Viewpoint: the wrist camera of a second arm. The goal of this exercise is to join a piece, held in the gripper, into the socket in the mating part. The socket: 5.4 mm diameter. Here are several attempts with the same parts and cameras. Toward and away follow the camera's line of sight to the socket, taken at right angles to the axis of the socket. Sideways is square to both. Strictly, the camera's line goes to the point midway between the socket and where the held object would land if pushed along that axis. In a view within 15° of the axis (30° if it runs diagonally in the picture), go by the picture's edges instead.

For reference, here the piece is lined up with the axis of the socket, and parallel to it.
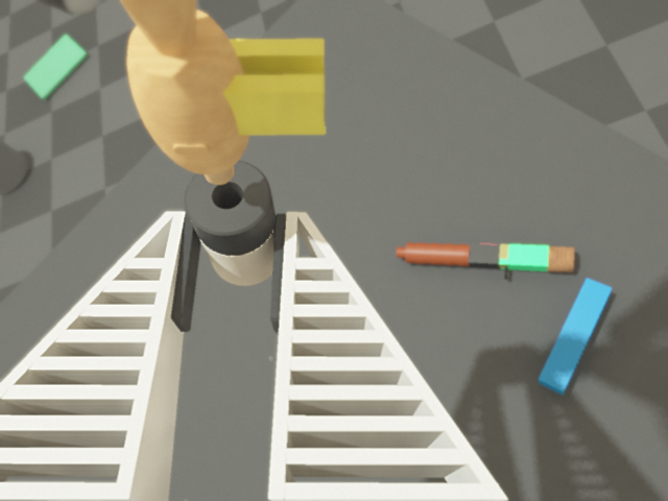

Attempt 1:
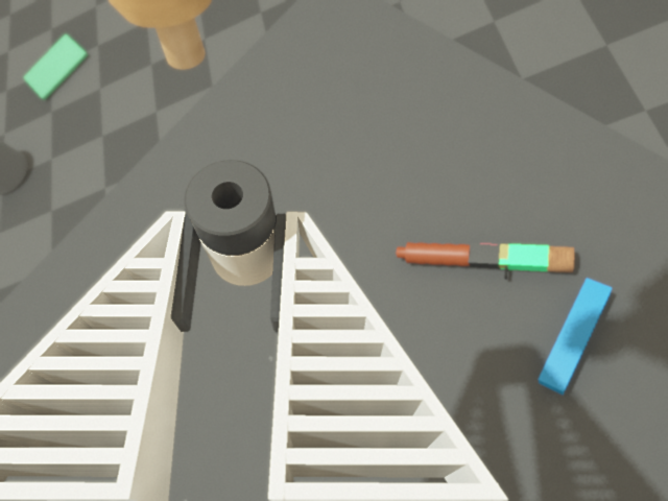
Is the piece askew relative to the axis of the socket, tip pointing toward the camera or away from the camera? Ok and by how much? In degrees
Toward, 11°
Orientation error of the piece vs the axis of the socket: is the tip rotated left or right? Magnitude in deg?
0°
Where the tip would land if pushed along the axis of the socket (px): (227, 181)
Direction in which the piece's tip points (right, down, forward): [0.07, 0.56, 0.82]
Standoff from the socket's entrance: 29.4 mm

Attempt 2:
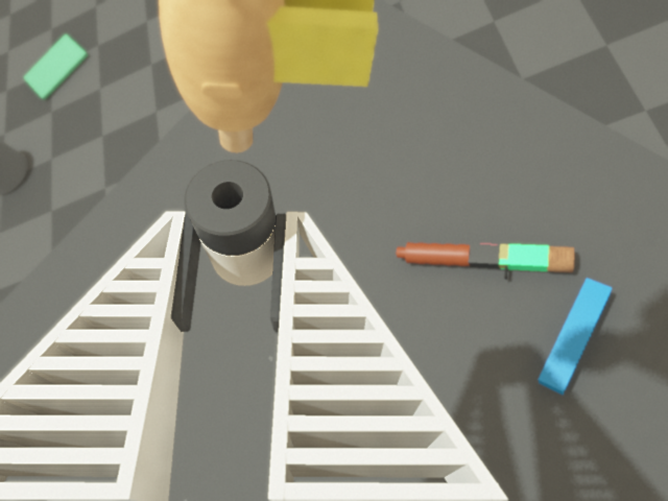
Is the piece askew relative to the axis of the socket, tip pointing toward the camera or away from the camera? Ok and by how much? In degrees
Toward, 4°
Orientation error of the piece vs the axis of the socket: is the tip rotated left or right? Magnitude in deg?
Left, 6°
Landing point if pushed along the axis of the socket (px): (251, 195)
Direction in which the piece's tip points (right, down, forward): [-0.08, 0.50, 0.86]
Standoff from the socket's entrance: 15.8 mm

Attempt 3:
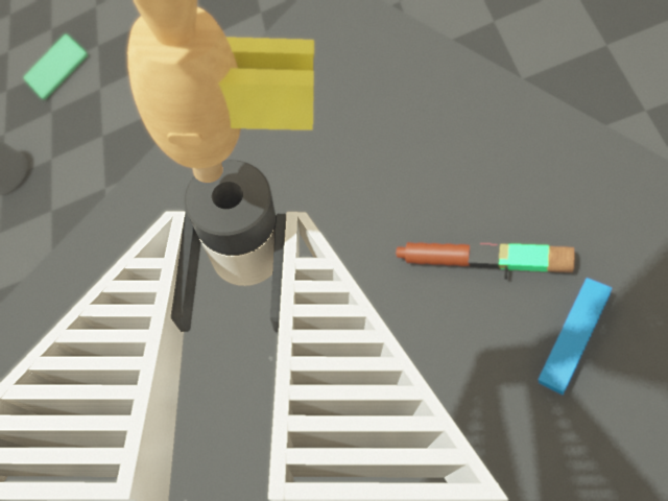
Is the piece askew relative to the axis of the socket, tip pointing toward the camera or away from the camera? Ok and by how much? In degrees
Toward, 3°
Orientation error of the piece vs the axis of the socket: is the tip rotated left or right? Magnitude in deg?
Left, 4°
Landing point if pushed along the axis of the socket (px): (213, 185)
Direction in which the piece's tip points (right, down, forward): [-0.05, 0.48, 0.88]
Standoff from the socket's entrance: 4.6 mm

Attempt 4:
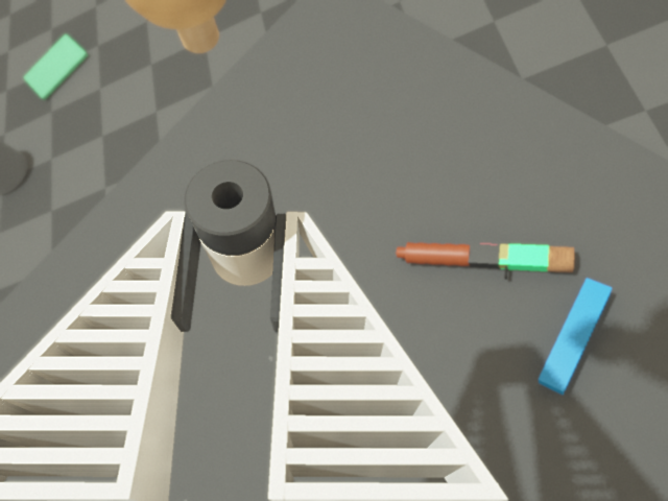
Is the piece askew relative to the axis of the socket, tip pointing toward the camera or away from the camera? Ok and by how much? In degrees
Away, 4°
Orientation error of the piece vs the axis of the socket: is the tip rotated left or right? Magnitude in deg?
Right, 4°
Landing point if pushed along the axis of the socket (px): (237, 168)
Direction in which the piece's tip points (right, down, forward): [0.04, 0.33, 0.94]
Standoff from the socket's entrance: 30.0 mm

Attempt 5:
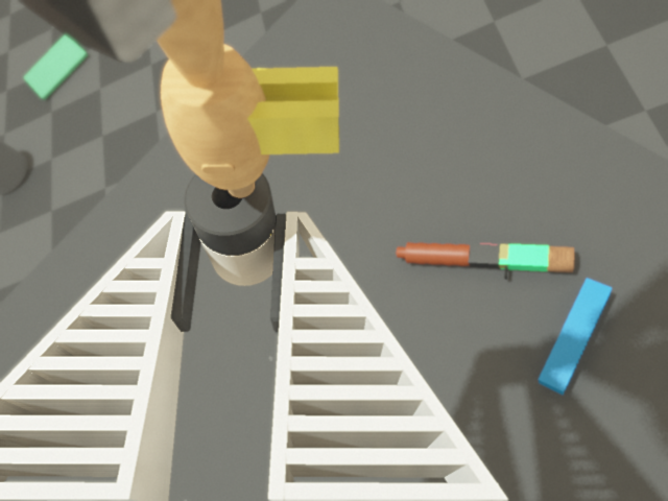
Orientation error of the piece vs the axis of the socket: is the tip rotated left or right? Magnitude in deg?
Right, 1°
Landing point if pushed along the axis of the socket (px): (241, 186)
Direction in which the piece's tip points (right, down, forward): [0.02, 0.41, 0.91]
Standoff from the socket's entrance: 0.2 mm

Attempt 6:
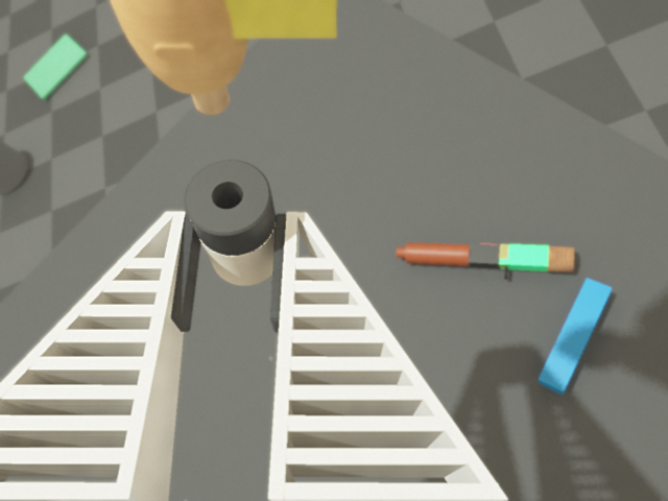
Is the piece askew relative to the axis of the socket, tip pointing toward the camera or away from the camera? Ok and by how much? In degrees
0°
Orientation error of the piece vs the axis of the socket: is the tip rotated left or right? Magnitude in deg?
0°
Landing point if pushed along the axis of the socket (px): (236, 183)
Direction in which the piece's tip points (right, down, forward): [0.00, 0.41, 0.91]
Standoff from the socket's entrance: 21.6 mm

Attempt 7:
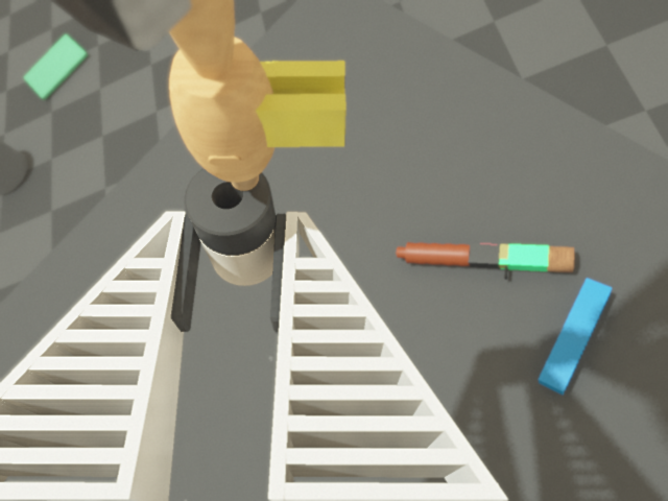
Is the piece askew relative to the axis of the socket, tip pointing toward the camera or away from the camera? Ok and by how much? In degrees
0°
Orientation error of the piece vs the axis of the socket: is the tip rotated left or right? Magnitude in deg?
0°
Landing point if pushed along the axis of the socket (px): (245, 179)
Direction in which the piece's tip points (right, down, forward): [0.00, 0.41, 0.91]
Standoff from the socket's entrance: 0.2 mm
